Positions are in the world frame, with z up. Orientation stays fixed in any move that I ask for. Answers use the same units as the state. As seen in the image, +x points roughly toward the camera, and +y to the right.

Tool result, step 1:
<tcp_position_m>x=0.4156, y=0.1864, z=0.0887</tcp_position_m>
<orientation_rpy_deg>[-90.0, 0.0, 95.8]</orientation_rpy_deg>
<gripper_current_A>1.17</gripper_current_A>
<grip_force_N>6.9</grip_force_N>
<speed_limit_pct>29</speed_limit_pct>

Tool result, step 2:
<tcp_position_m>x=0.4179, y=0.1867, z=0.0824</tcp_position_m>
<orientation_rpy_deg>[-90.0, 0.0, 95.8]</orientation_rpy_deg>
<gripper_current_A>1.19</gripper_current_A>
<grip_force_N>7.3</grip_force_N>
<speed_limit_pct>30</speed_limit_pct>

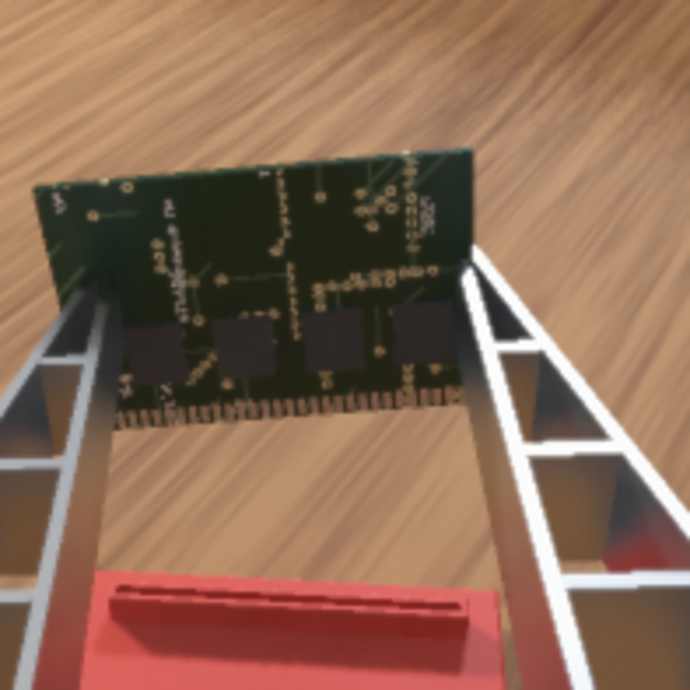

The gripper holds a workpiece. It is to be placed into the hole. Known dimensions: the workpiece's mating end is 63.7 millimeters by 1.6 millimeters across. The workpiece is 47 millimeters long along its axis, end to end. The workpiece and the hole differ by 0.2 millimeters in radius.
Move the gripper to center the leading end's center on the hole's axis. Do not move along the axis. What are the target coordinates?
x=0.4192, y=0.1867, z=0.0824
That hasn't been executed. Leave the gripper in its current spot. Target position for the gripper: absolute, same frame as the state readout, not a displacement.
x=0.4179, y=0.1867, z=0.0824
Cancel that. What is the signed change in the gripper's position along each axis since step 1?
x=0.0023, y=0.0003, z=-0.0063
